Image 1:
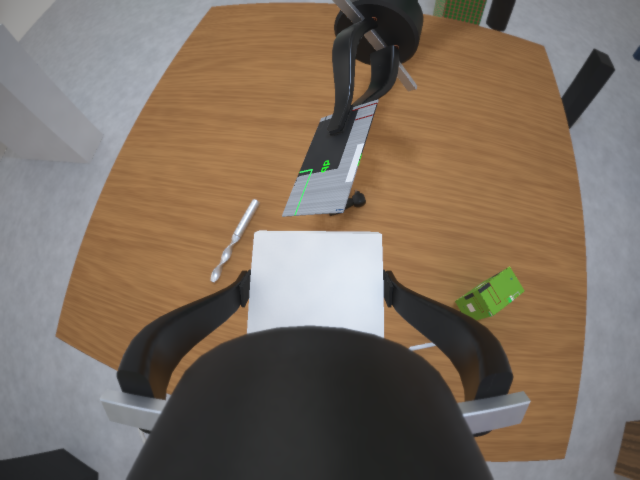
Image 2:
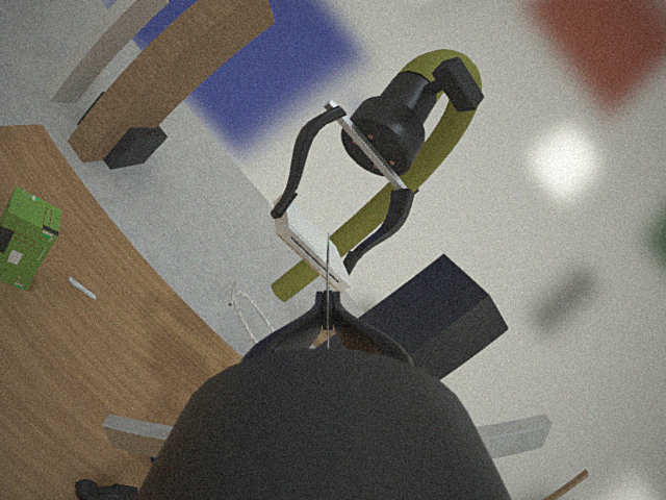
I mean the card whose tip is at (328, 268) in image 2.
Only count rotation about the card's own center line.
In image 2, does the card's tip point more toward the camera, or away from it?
Away
